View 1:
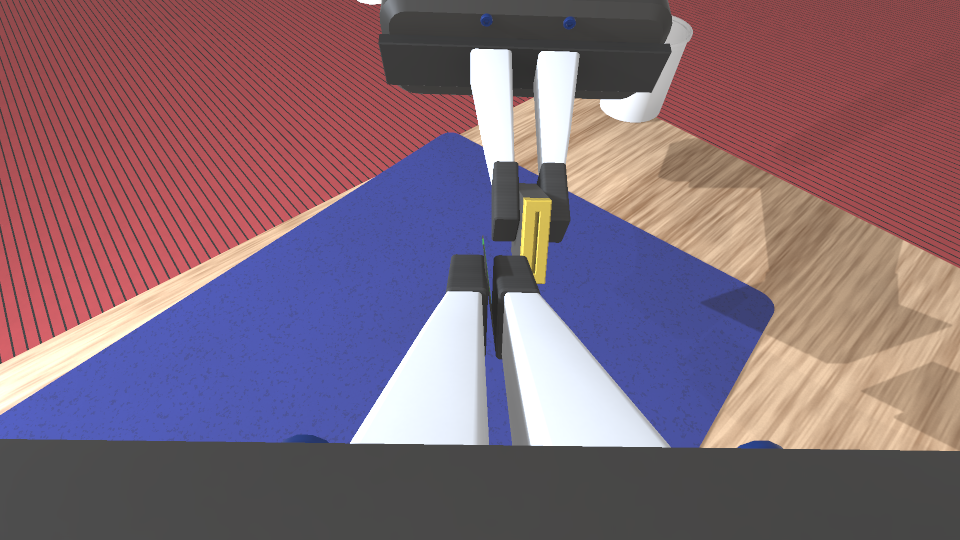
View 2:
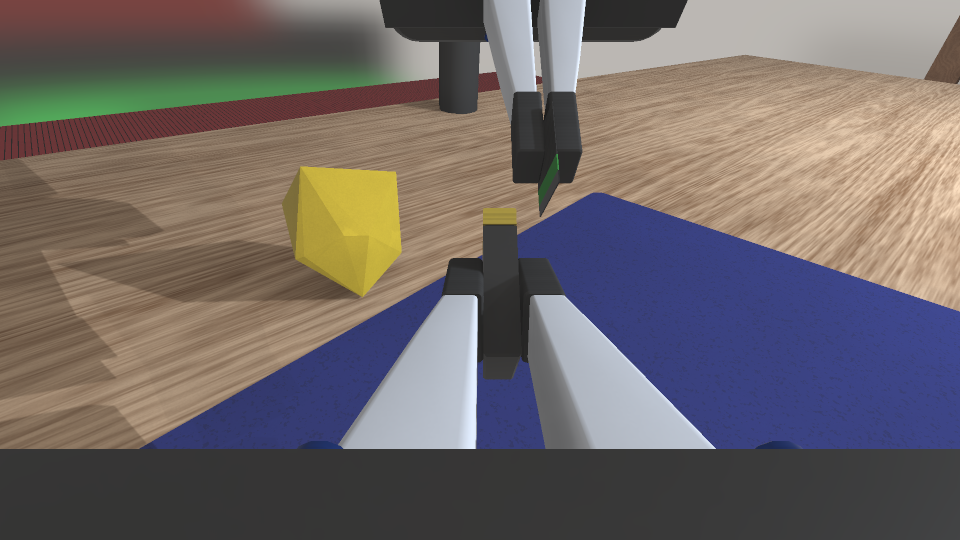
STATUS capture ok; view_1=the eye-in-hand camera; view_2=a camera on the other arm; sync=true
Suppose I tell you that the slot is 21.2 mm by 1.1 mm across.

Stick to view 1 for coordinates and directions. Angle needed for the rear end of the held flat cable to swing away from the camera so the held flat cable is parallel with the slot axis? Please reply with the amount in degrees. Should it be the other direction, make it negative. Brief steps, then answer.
If it were straight, the held flat cable would be seen about 19° from end-on
It's seen about 19° from end-on
Its rear end leans 19 - 19 = 0°
Final answer: 0

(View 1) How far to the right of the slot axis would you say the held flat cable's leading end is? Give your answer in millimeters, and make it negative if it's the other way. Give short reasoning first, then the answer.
Leading end at [486, 267], slot at [535, 243]
Gap along the axis ≈ 14.2 mm
Pushed straight in, it lands at [485, 253]
Its miss has a component of 51.1 px to the left
Scale that way ≈ 3.01 px/mm
Offset = 51.1 / 3.01 = 17.0 mm
Final answer: -17.0

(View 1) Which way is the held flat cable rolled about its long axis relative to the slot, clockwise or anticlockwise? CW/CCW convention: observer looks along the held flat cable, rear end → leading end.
anticlockwise

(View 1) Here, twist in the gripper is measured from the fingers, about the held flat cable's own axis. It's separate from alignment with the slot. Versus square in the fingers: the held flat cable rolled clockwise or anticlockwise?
anticlockwise
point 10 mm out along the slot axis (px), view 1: [539, 252]
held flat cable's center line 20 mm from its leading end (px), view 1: [488, 292]
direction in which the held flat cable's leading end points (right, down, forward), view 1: [-0.01, -0.32, 0.95]
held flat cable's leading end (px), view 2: [549, 200]
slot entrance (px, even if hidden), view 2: [497, 234]
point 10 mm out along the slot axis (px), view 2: [497, 204]
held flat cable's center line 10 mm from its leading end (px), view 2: [547, 174]
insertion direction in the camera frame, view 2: [0.00, 0.91, -0.41]
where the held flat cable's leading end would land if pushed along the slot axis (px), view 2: [552, 240]

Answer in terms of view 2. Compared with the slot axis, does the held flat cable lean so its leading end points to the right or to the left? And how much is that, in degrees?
0°
